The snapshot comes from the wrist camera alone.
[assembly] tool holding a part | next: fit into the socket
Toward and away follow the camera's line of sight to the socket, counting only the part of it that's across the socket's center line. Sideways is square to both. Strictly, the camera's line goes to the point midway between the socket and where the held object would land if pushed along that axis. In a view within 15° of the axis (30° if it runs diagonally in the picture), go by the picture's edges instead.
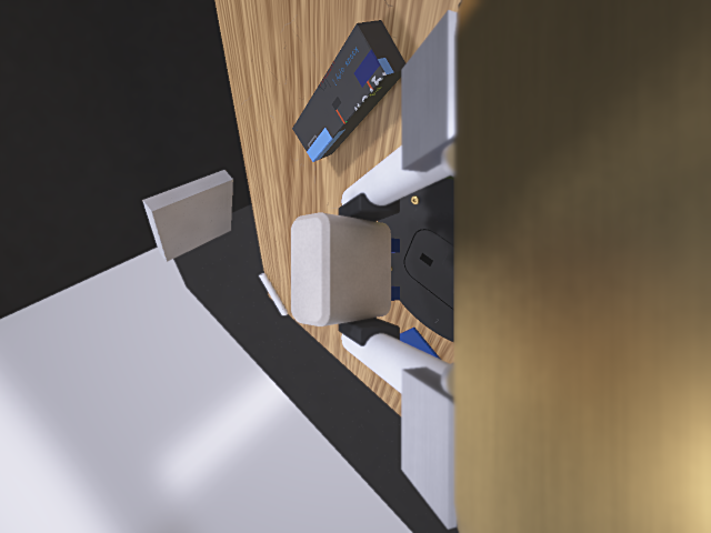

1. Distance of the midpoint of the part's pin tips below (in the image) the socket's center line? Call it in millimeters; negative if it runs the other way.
-15.9

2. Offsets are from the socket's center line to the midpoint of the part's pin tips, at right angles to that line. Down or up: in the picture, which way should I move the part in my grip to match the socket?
down

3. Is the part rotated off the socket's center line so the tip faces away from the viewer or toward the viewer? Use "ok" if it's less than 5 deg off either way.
Away

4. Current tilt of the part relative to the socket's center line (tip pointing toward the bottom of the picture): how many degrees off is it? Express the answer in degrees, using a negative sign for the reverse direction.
20

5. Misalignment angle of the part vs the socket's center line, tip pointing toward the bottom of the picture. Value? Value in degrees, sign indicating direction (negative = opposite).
20

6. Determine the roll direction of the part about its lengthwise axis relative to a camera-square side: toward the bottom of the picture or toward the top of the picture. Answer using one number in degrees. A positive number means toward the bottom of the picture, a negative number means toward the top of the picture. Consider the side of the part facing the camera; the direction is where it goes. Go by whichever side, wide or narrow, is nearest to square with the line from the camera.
0

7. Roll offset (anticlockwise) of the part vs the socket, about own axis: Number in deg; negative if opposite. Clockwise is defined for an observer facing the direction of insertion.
-48

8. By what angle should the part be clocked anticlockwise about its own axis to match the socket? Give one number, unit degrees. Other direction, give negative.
48

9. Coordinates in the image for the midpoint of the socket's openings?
[443, 272]

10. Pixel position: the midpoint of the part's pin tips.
[397, 269]

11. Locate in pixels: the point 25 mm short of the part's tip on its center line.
[361, 269]

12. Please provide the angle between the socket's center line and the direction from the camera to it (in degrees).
46 deg

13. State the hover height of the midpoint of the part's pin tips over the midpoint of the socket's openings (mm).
21.9 mm

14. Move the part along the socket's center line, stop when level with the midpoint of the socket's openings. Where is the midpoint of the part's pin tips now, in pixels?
[423, 248]

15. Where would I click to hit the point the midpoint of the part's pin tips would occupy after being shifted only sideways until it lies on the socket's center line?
[418, 296]

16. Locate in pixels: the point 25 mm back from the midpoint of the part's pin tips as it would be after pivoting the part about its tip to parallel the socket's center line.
[361, 298]
